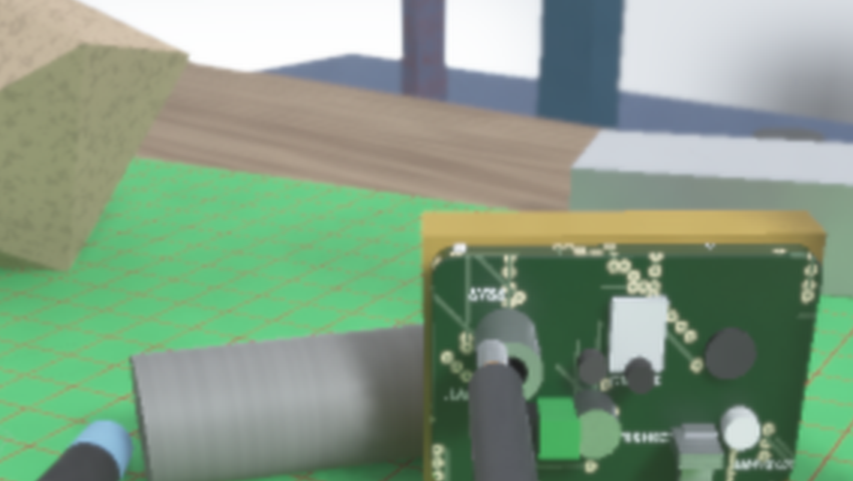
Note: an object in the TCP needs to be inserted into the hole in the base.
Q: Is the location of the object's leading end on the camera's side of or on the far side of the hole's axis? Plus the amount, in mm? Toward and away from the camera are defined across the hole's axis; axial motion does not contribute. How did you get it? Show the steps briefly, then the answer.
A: Leading end at (491, 353), hole at (510, 373)
Gap along the axis ≈ 0.3 mm
Pushed straight in, it lands at (491, 352)
Its miss has a component of 23.8 px towards the camera
Scale that way ≈ 7.04 px/mm
Offset = 23.8 / 7.04 = 3.4 mm
So: 3.4 mm to the camera's side
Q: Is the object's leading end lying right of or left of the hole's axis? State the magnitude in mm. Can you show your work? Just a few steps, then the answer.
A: Leading end at (491, 353), hole at (510, 373)
Gap along the axis ≈ 0.3 mm
Pushed straight in, it lands at (491, 352)
Its miss has a component of 16.1 px left
Scale that way ≈ 7.42 px/mm
Offset = 16.1 / 7.42 = 2.2 mm
So: 2.2 mm left
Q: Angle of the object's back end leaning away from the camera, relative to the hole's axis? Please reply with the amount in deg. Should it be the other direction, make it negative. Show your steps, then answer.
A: If it were straight, the object would be seen about 21° from end-on
It's seen about 21° from end-on
Its back end leans 21 - 21 = 0°
So: 0
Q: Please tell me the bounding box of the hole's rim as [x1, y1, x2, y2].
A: [493, 357, 527, 389]
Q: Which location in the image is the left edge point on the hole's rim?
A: (493, 376)
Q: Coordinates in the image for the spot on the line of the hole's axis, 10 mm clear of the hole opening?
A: (514, 402)
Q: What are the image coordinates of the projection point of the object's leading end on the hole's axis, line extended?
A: (510, 374)
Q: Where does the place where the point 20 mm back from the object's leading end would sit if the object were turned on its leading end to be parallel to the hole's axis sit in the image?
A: (497, 412)
